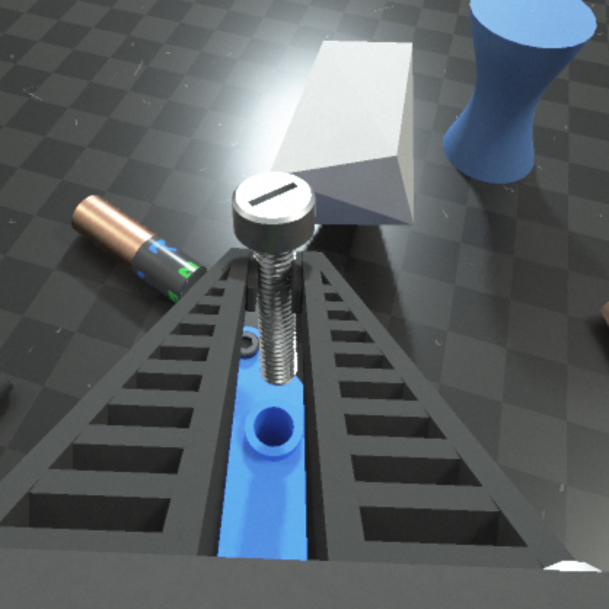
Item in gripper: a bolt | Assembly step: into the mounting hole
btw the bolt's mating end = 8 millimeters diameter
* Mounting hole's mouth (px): (273, 426)
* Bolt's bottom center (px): (278, 372)
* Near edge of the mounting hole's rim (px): (272, 446)
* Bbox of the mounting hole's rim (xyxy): [253, 406, 293, 446]
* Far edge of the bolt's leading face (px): (279, 357)
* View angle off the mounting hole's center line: 25°
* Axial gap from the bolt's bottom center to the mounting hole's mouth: 10.0 mm
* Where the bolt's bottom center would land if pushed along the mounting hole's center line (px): (276, 394)
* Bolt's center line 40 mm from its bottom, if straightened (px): (285, 258)
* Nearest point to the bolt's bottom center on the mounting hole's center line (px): (275, 404)

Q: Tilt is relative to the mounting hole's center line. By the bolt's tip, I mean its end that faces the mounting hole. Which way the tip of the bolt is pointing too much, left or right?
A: It points too much to the right.

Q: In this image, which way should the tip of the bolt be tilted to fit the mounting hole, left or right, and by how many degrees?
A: Left, 3 degrees

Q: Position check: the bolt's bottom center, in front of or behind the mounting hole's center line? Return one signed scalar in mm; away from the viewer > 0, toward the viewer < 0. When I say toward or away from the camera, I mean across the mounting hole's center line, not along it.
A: 7.2

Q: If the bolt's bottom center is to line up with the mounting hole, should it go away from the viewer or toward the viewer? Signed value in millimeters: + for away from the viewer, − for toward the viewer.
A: -7.2

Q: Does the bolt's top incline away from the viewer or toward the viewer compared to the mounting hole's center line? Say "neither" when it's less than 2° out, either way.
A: Away
